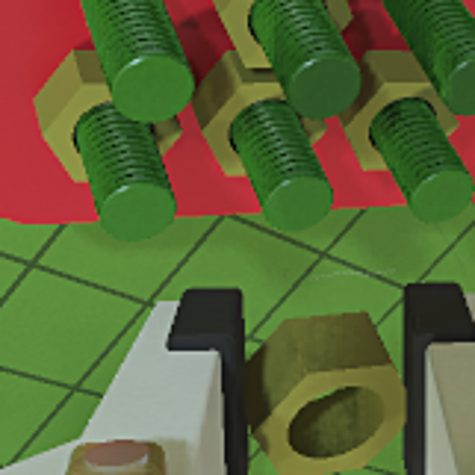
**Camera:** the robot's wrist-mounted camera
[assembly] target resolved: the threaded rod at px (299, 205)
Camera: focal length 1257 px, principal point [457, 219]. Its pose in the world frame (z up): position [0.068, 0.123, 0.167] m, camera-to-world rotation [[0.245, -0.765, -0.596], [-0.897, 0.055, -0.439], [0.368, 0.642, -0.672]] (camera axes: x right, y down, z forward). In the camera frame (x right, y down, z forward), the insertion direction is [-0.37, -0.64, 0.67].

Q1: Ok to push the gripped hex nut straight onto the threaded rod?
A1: No. Move the gripped hex nut 6.0 mm right and 7.4 mm to the far side. Then push it straight on.
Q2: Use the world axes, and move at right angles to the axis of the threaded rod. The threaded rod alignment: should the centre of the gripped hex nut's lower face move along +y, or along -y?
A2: -y
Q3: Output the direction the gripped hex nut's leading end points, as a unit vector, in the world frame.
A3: [-0.03, -0.01, -1.00]
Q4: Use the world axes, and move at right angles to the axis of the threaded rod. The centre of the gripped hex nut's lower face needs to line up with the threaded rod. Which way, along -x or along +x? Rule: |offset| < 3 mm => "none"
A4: -x
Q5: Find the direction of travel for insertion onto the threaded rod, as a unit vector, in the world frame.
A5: [0.00, 0.00, -1.00]
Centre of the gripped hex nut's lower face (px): [313, 366]
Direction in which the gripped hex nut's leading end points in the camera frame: [-0.37, -0.62, 0.69]
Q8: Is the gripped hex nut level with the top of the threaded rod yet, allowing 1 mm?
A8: No
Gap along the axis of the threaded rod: 32.2 mm
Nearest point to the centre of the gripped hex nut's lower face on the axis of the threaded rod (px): [379, 382]
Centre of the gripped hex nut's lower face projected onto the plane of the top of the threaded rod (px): [240, 184]
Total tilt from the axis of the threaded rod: 2°
